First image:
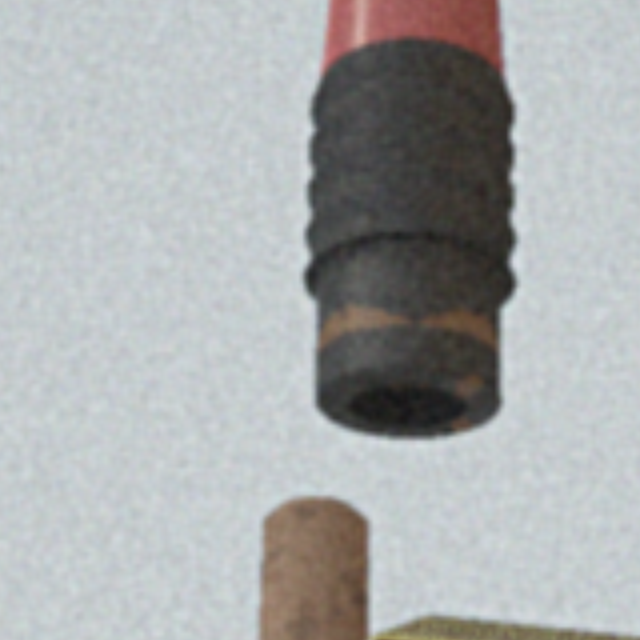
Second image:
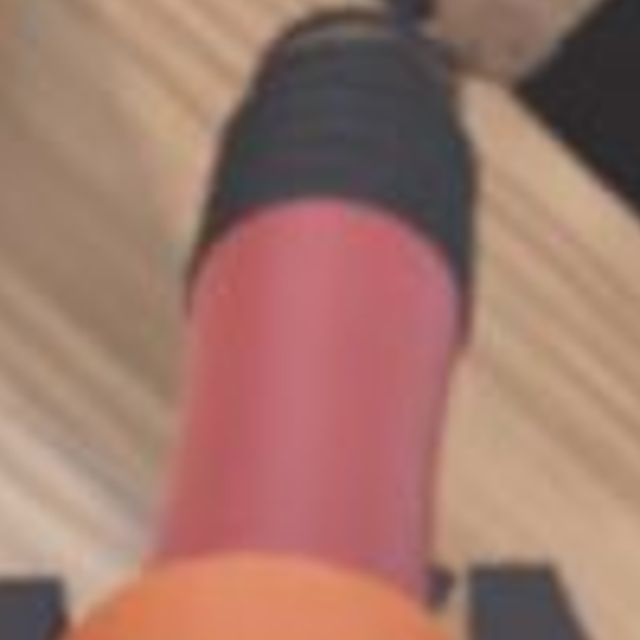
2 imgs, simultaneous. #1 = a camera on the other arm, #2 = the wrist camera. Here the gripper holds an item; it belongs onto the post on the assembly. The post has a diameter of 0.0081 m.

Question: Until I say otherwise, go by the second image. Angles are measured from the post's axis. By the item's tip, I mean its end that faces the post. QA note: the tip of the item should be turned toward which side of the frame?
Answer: Left
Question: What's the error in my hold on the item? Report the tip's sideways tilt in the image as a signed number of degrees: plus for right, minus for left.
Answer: 2.5°
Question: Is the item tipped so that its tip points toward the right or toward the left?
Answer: Its tip points toward the right.
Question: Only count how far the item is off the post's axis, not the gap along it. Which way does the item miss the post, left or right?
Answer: left
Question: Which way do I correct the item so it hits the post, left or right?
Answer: right
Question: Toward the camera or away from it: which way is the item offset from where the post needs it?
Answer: Away
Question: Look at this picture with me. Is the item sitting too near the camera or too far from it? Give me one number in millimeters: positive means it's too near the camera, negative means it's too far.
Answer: -2 mm
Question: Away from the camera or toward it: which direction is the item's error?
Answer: Away from the camera.
